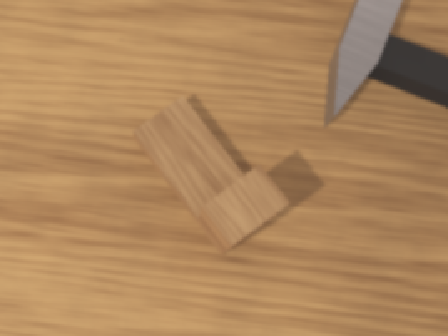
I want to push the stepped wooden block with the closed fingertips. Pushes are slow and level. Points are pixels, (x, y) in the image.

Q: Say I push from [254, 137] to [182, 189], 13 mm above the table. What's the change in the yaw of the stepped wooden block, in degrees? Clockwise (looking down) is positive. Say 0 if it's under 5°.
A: -33
